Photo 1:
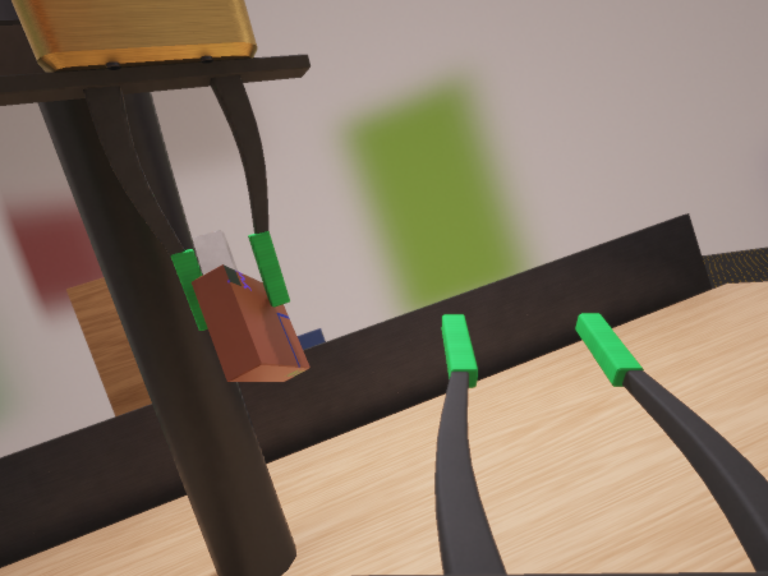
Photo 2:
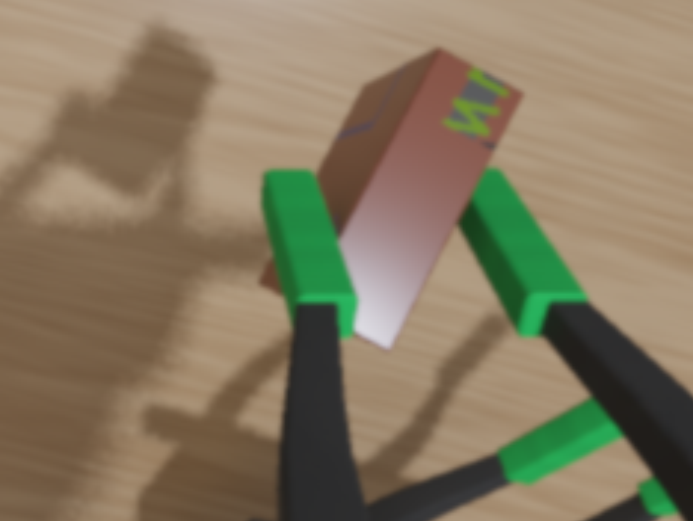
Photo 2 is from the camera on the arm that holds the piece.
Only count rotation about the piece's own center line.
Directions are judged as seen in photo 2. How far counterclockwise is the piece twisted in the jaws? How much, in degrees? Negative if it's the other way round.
-29

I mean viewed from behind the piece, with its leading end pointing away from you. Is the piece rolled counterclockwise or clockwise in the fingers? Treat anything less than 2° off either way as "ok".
clockwise

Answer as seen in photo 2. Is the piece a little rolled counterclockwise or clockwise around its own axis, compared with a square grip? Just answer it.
clockwise
